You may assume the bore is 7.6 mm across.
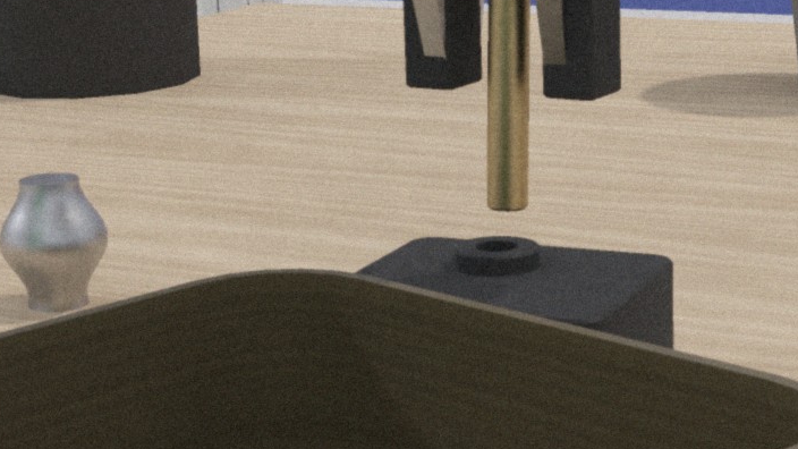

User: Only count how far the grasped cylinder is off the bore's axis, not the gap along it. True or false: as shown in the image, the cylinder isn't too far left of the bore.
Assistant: True
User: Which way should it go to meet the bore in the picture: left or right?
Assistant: Left
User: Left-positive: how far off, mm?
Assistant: -2 mm
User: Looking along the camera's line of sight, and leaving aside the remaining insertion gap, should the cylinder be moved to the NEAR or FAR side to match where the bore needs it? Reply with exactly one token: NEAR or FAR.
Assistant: FAR
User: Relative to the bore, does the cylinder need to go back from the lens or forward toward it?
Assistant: Back from the lens, 3 mm.
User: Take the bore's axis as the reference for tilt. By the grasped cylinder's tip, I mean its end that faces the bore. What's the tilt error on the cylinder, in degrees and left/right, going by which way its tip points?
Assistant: 2° left
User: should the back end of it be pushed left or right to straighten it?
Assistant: left
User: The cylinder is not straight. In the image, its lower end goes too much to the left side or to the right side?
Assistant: left
